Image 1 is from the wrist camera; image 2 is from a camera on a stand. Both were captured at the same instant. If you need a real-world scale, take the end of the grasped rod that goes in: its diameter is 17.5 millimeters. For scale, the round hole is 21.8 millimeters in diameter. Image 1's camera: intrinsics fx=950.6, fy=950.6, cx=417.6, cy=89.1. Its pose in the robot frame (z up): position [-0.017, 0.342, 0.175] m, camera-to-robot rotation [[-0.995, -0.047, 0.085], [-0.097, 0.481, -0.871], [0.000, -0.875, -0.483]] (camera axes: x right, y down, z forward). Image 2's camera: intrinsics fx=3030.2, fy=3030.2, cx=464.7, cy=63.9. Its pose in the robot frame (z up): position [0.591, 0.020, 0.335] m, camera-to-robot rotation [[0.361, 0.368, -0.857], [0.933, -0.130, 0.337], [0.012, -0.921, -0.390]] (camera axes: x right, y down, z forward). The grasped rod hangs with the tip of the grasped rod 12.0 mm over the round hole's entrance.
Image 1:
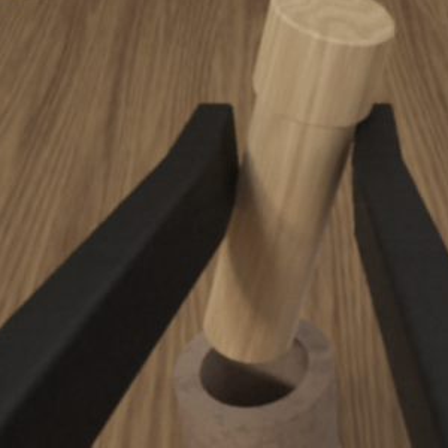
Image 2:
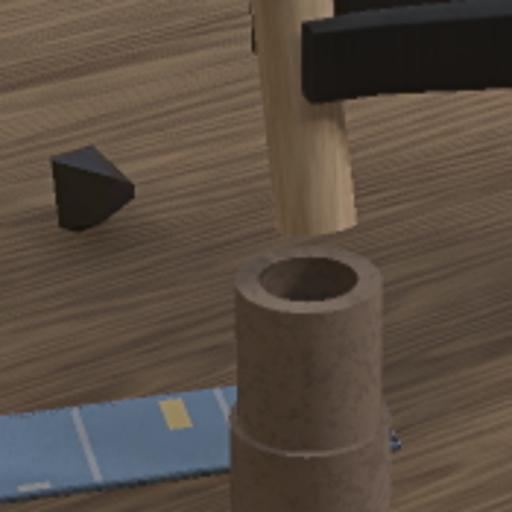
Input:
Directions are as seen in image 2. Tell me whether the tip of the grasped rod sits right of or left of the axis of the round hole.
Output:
Right
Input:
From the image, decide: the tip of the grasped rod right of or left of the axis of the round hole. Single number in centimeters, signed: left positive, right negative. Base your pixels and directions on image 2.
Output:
-0.18
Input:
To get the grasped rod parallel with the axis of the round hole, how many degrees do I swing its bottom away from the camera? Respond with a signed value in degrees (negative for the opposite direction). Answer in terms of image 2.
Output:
15
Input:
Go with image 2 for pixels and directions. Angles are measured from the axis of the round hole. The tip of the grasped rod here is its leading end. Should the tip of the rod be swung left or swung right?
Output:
It should be swung left.
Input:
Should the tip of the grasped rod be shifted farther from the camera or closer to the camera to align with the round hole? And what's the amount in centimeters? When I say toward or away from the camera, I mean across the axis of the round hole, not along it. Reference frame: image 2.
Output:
Closer, 0.12 cm
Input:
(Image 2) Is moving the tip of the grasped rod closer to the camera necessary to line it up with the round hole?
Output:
Yes
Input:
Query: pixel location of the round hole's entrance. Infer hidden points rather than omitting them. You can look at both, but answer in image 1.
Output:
(254, 365)
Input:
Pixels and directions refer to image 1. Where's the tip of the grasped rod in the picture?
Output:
(249, 328)
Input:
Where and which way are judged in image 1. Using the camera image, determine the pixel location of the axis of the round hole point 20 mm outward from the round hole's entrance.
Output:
(245, 288)
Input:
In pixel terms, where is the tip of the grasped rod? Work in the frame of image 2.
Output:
(316, 227)
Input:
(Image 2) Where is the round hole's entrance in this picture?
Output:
(308, 279)
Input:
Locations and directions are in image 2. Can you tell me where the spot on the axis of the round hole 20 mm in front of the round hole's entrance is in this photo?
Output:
(307, 196)
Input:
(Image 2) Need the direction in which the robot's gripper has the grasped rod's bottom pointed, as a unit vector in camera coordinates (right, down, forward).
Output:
[0.10, 0.98, 0.14]
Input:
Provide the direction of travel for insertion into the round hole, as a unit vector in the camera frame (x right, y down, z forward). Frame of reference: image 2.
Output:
[-0.01, 0.92, 0.39]
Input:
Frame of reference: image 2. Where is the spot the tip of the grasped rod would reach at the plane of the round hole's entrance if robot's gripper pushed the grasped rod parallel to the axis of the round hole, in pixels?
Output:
(316, 276)
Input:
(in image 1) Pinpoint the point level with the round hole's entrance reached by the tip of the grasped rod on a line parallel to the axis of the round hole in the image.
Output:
(254, 373)
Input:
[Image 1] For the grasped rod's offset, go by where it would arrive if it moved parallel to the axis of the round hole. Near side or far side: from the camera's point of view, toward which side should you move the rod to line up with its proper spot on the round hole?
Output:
Far side
